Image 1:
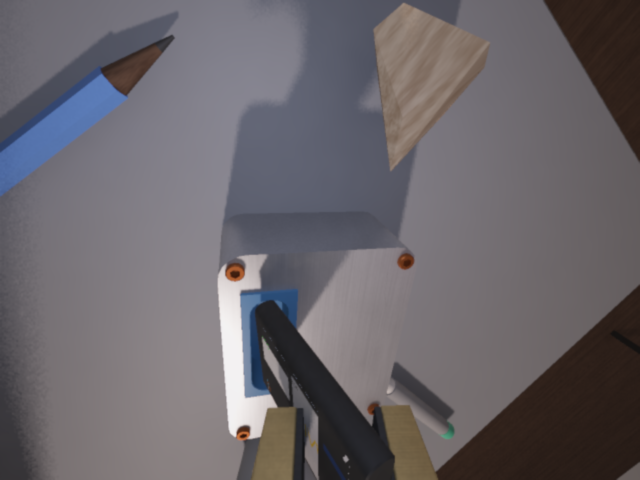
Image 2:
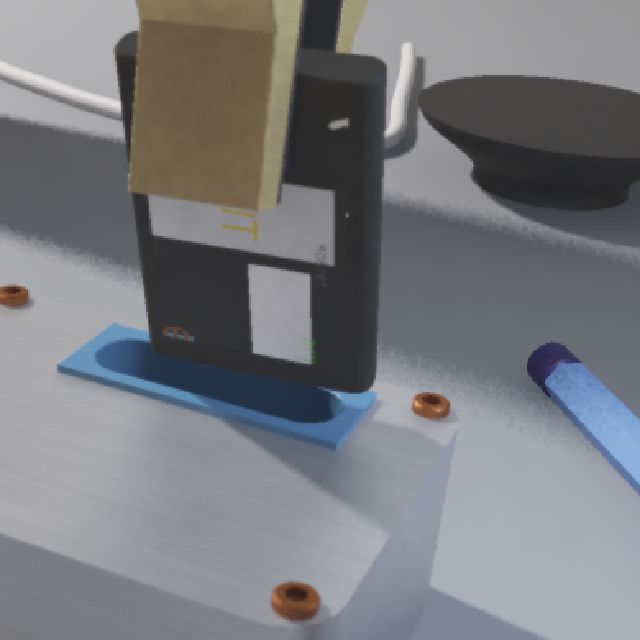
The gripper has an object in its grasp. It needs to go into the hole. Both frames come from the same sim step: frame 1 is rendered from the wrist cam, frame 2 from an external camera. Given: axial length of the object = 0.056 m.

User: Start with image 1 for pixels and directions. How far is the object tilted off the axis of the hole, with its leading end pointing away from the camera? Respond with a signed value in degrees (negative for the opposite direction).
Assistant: -2
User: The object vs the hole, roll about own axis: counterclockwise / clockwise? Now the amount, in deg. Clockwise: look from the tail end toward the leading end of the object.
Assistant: 5° counterclockwise
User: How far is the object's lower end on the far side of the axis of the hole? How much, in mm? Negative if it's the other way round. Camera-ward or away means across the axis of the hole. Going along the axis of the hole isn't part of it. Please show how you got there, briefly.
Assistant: Image 1: leading end at [269, 343], hole at [269, 348]
Image 2: leading end at [260, 360], hole at [216, 378]
Let g be the gap along the axis, d the offset away from image 1's camera, and s the offset to the right in image 1
s ≈ 0.1 mm
In image 1 it looks -1.6 mm out along the axis: 0.71 g + 0.71 d = -1.6
In image 2 it looks 6.9 mm across the axis (right is positive): -0.96 d - 0.28 s = 6.9
Solving: g = 5.0 mm, d = -7.2 mm
So: -7.2
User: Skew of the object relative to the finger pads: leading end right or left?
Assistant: Left
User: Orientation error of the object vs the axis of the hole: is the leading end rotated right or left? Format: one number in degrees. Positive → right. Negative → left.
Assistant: -18
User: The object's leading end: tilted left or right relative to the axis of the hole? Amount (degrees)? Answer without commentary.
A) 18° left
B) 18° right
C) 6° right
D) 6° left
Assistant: A
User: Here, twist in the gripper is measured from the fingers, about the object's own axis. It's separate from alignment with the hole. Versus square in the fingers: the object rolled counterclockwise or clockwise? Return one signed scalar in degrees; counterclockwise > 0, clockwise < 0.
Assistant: 0
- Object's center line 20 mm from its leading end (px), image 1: [296, 387]
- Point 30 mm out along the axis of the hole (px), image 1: [280, 425]
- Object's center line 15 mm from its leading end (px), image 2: [257, 289]
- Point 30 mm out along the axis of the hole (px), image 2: [230, 207]
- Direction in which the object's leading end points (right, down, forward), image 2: [0.09, 0.72, 0.69]
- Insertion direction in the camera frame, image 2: [-0.05, 0.89, 0.46]
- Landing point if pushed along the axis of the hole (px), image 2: [258, 387]
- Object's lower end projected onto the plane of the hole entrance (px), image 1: [267, 333]
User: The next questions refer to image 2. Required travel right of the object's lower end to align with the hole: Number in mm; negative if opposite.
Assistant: -7.0
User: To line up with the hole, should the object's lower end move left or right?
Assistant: Left
